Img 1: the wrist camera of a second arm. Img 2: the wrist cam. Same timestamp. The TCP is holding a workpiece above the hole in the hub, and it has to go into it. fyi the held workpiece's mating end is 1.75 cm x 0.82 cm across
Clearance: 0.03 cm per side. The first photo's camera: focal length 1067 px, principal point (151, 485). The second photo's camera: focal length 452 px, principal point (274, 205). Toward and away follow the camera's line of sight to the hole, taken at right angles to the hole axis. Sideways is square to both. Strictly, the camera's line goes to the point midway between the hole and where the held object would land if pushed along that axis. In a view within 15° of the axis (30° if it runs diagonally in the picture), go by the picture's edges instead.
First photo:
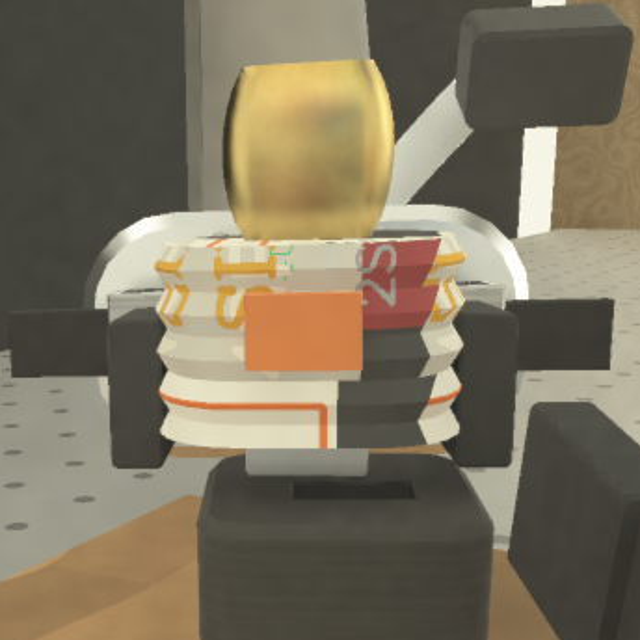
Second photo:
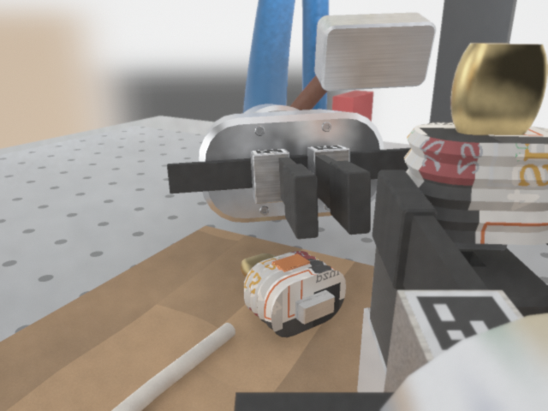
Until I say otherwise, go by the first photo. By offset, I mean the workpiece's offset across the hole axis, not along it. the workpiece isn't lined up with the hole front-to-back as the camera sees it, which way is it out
forward, toward the camera
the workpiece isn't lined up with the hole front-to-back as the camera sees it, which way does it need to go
back, away from the camera
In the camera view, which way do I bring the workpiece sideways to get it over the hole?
To the right
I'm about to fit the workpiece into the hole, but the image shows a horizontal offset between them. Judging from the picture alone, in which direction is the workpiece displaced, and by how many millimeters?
Left, 6.9 mm.
